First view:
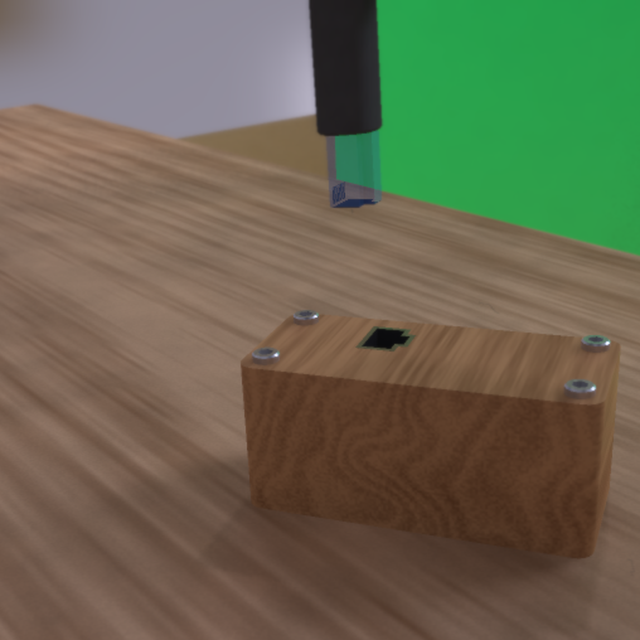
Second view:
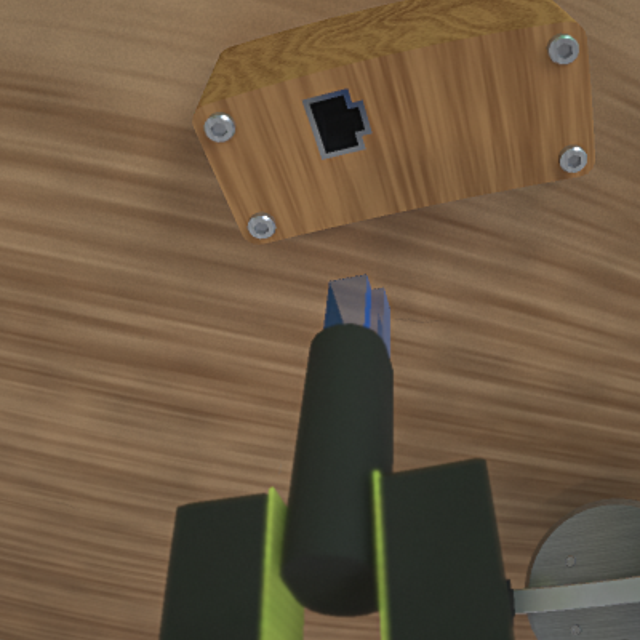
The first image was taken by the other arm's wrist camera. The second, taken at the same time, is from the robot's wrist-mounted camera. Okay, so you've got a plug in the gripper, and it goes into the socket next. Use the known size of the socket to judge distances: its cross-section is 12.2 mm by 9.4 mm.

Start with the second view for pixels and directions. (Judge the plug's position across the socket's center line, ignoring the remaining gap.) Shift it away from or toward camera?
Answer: Toward

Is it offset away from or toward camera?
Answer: Away

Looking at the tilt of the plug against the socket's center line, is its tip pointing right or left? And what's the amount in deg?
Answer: Right, 4.1°

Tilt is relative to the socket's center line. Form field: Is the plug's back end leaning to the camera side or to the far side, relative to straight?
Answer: The back end leans 3.6° to the camera side.
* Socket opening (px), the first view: (383, 338)
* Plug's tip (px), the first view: (353, 203)
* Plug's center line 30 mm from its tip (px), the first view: (345, 56)
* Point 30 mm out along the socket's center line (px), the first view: (381, 216)
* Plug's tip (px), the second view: (356, 303)
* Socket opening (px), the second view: (334, 124)
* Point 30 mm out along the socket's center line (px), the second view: (335, 201)
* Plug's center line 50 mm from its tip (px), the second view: (338, 556)
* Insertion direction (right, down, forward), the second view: [-0.01, -0.73, 0.69]
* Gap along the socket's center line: 37.4 mm
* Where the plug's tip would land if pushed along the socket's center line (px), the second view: (351, 191)
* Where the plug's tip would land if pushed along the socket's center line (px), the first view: (358, 364)

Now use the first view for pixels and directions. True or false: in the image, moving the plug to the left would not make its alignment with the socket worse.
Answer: False

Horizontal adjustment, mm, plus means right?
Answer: 6.0 mm
